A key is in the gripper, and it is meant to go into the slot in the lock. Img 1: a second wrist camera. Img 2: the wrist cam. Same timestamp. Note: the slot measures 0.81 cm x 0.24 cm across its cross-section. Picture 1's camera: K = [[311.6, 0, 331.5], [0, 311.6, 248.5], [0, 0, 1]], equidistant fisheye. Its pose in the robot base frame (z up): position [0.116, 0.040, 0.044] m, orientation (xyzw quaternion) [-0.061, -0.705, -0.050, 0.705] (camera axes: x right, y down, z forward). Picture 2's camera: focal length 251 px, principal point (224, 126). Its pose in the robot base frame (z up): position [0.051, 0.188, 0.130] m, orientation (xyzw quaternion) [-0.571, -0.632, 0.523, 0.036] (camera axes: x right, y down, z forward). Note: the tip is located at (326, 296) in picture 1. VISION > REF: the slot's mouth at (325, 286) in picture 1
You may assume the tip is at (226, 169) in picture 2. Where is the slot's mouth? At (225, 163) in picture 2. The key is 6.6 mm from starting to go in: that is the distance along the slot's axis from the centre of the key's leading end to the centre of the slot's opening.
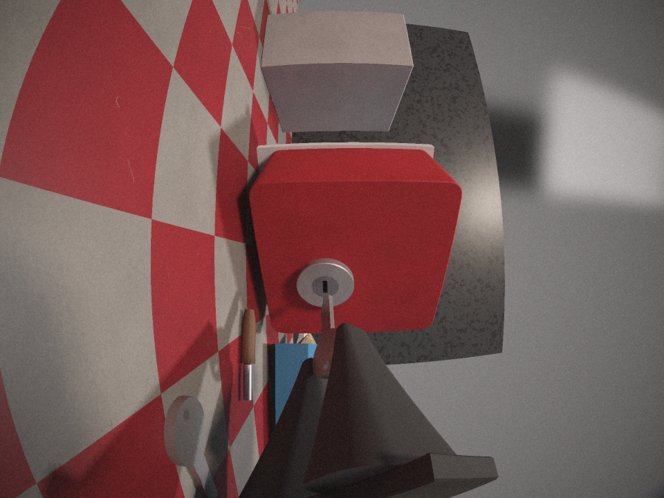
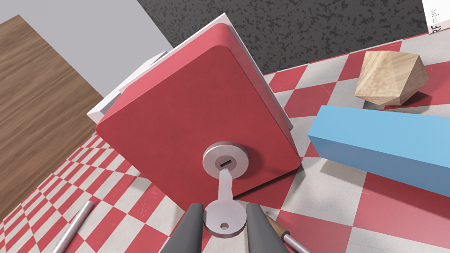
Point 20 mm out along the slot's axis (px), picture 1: (324, 314)
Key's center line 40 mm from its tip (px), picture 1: (329, 362)
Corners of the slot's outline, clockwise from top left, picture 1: (322, 280), (327, 280), (327, 292), (323, 292)
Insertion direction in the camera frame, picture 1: [-0.01, -0.55, 0.84]
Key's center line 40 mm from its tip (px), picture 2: (224, 225)
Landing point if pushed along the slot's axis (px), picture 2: (226, 162)
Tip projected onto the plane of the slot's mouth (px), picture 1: (326, 287)

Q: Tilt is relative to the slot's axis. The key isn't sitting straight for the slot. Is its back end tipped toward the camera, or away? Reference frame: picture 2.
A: Toward

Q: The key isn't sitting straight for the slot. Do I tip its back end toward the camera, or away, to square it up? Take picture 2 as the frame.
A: Away

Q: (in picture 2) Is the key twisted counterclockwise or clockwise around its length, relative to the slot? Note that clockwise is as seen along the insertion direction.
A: Clockwise

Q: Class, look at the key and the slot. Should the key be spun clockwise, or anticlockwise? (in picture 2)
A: anticlockwise

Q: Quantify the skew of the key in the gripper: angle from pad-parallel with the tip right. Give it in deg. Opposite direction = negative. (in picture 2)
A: 1

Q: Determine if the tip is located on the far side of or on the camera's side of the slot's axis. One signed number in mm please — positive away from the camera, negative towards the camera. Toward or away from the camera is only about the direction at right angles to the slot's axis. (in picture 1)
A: 1
